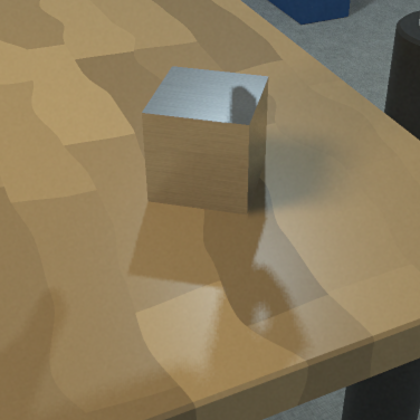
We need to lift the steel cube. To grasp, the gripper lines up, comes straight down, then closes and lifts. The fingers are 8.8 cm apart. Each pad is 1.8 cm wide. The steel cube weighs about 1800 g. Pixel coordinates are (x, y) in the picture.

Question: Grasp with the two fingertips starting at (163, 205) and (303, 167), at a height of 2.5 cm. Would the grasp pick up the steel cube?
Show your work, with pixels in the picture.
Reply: Way in: clear.
The fingers overlap it by 3.6 cm from their tips.
They meet a corner or a slope.
That's too steep for friction to hold.
Answer: No.
